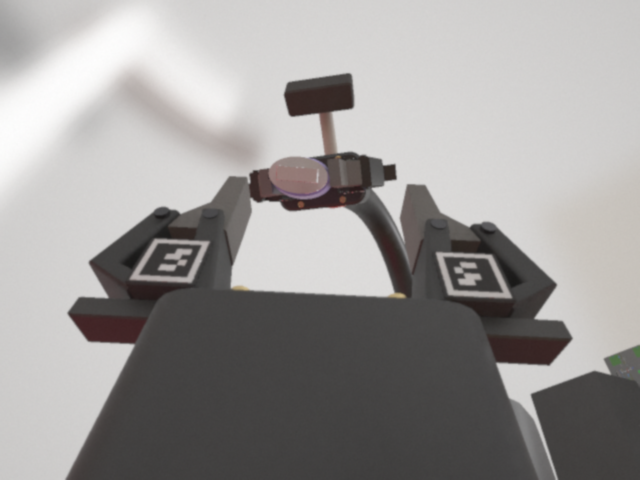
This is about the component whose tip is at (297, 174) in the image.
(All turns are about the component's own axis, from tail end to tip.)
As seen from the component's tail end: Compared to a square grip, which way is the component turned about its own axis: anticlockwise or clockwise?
anticlockwise
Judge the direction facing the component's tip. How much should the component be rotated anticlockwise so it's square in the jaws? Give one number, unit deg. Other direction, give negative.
12
